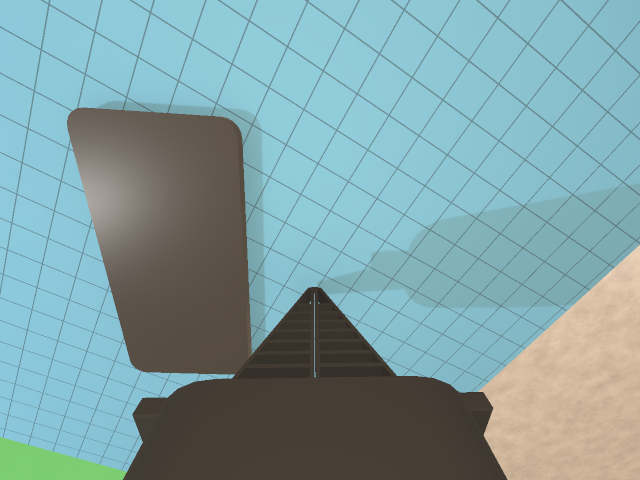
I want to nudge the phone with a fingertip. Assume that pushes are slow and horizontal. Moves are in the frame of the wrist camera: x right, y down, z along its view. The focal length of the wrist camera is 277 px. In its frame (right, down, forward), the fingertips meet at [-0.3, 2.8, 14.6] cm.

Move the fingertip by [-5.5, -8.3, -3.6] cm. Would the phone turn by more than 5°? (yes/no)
yes
